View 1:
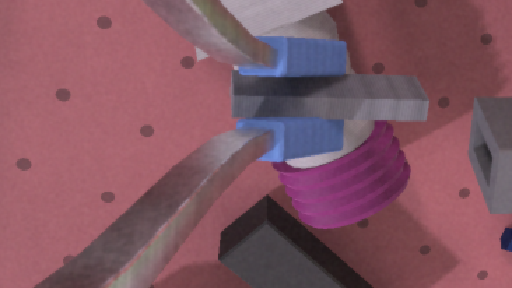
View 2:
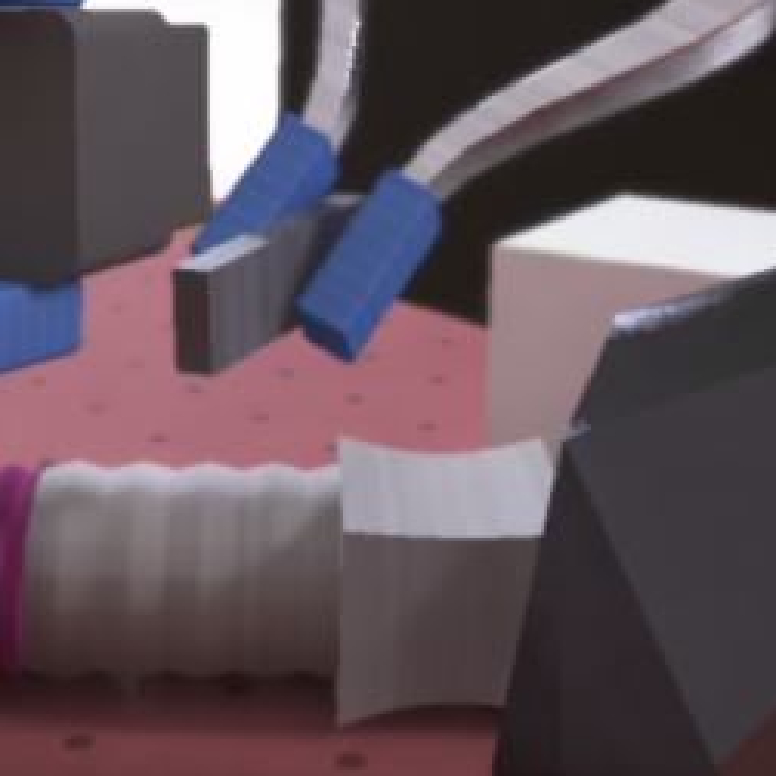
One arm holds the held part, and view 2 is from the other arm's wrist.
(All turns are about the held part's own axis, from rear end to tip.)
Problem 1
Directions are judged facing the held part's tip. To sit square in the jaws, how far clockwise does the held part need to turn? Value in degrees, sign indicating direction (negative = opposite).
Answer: +23

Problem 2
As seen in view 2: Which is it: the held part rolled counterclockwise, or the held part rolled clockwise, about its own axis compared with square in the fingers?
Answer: Counterclockwise

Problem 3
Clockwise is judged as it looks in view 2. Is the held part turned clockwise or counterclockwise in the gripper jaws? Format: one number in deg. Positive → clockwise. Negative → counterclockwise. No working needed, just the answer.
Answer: -23

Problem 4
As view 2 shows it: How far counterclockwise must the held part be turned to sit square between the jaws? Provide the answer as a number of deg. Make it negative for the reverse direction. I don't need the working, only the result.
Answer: -23
